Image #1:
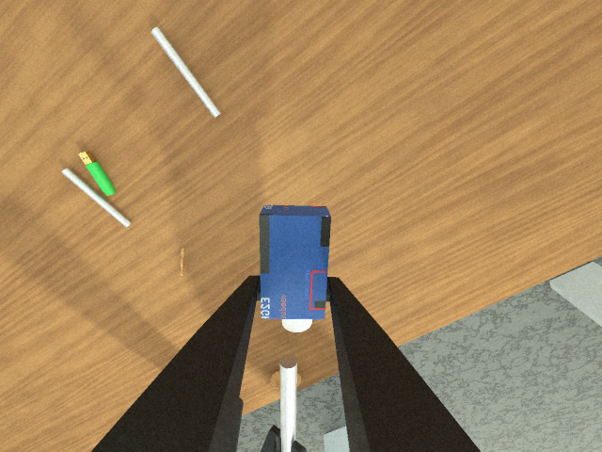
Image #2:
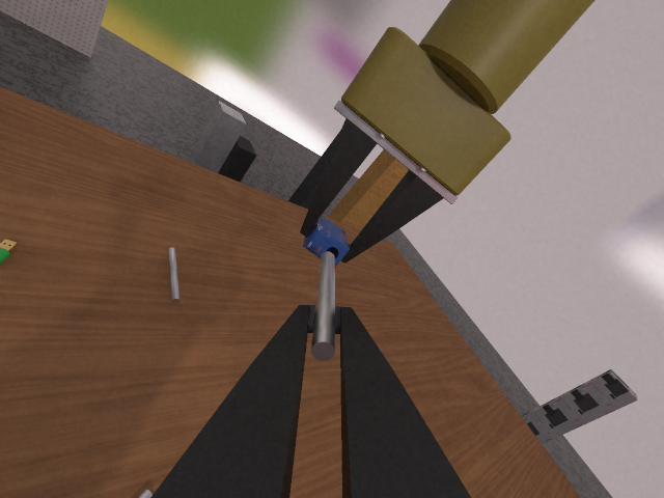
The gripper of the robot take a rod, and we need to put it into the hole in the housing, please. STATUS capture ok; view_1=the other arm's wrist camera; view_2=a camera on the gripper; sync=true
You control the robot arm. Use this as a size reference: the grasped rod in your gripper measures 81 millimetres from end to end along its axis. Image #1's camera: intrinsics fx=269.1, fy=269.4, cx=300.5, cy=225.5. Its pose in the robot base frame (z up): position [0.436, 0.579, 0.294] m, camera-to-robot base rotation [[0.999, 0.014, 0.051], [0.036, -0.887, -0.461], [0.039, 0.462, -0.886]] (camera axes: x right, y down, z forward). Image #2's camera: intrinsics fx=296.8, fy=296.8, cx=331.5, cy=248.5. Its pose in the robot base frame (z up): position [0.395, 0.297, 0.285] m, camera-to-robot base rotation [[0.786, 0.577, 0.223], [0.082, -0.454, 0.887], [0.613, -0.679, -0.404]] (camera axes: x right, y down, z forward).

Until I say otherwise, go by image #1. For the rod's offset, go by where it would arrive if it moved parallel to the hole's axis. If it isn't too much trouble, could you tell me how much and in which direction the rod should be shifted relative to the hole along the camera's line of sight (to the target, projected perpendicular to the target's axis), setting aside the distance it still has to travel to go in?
3.4 mm away from the camera
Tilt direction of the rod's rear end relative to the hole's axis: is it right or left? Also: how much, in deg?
Right, 0.7 degrees
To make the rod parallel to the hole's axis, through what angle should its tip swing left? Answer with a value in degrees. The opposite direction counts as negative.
-0.7
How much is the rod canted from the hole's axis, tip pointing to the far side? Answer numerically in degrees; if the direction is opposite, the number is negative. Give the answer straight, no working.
-4.4
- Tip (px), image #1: x=288, y=361
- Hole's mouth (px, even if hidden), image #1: x=303, y=310
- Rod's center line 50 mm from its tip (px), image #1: x=288, y=426
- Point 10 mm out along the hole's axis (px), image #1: x=303, y=327
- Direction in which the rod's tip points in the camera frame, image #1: [0.02, -0.93, -0.37]
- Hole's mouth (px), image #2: x=332, y=253
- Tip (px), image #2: x=327, y=258
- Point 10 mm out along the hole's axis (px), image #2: x=332, y=258
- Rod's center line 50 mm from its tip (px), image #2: x=325, y=303
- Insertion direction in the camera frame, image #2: [-0.03, -0.33, 0.94]
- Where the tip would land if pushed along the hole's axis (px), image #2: x=327, y=244
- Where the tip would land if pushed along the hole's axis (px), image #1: x=289, y=313
